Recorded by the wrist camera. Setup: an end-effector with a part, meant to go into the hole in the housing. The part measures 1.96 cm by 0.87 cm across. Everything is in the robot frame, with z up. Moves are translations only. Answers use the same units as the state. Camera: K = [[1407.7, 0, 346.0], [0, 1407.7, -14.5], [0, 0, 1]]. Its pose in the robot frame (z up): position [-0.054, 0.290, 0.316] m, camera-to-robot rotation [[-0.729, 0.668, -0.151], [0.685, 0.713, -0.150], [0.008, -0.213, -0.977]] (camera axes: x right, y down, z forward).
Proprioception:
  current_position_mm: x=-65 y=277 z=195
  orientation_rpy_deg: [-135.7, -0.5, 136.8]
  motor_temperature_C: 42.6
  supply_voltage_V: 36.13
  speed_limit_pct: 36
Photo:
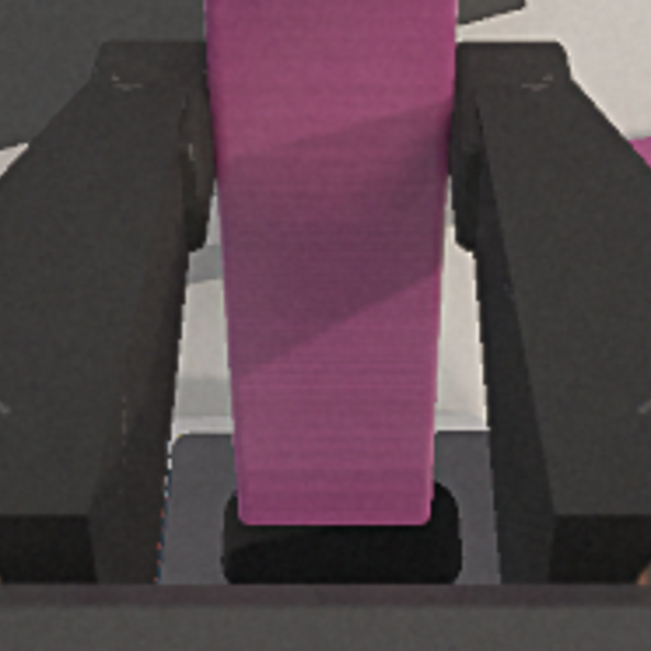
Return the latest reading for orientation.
[-135.7, -0.5, 136.8]
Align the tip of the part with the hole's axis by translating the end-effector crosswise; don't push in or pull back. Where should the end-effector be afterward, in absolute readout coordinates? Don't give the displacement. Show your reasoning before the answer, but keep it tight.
Now at x=-65 y=277 z=195
Move by x=0 y=1 z=1
x: -65 + 0 = -65
y: 277 + 1 = 278
z: 195 + 1 = 196
Final answer: x=-65 y=278 z=196
